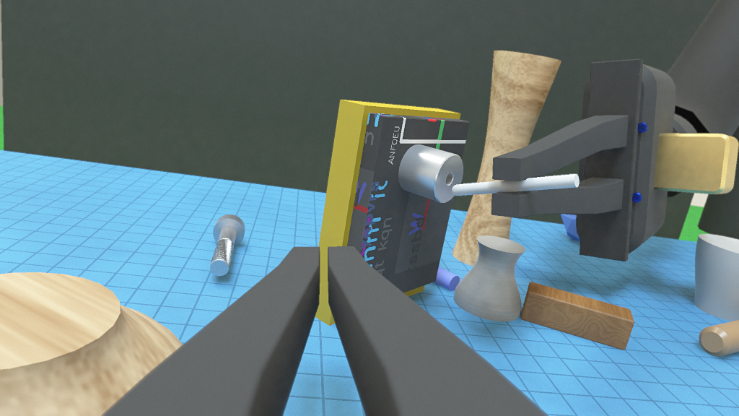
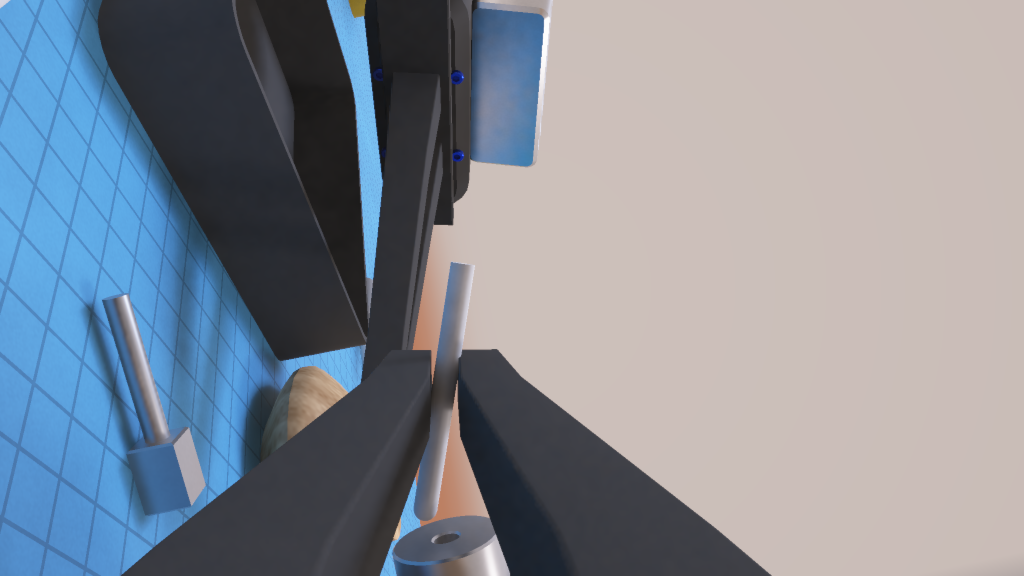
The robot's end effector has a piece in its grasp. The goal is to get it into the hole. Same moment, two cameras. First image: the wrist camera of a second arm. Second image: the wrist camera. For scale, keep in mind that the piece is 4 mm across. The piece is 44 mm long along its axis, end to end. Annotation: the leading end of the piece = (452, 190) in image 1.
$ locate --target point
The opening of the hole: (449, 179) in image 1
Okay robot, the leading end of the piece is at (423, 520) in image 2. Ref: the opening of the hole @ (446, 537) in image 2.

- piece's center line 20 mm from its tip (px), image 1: (503, 186)
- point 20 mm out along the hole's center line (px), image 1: (498, 194)
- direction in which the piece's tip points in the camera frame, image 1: [-0.74, 0.05, 0.67]
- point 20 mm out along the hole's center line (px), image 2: (422, 422)
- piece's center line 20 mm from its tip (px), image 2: (441, 404)
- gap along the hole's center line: 3.1 mm
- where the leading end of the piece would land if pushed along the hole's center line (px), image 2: (427, 537)
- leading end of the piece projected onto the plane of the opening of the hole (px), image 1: (445, 188)

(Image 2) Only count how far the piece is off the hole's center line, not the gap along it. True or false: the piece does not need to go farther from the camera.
True

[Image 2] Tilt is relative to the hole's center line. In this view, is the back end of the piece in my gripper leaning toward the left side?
No

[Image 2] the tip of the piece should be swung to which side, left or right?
right

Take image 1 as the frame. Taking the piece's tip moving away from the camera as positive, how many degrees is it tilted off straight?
5°

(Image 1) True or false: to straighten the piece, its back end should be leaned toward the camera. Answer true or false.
false

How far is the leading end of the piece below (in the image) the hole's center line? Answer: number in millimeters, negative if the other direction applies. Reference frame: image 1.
3.6

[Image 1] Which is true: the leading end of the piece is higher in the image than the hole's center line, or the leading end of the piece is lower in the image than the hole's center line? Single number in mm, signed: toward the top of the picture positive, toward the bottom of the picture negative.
-3.6
